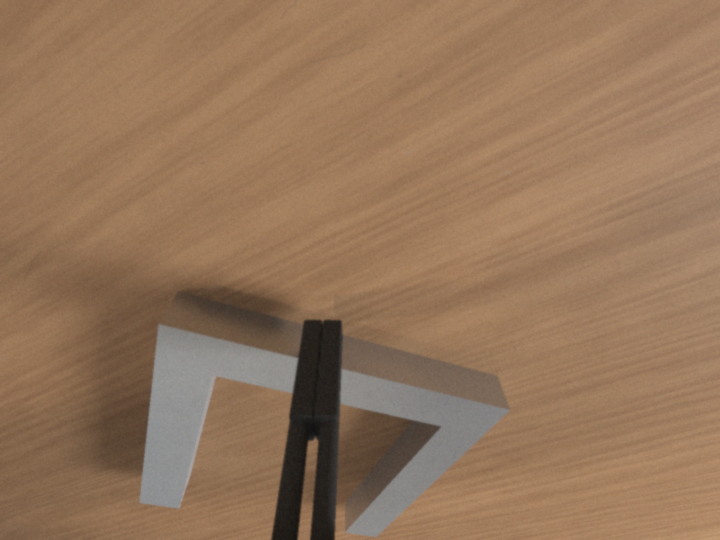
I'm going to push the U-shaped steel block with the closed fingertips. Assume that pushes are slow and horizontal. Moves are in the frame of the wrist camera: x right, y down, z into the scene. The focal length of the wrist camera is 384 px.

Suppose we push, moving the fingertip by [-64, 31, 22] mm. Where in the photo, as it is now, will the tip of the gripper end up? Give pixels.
[166, 399]

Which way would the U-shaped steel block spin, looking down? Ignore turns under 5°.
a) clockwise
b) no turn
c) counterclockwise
c

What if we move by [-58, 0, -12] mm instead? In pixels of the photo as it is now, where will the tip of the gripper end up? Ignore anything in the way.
[133, 337]

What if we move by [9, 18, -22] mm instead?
[346, 406]

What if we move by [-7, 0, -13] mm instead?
[296, 338]
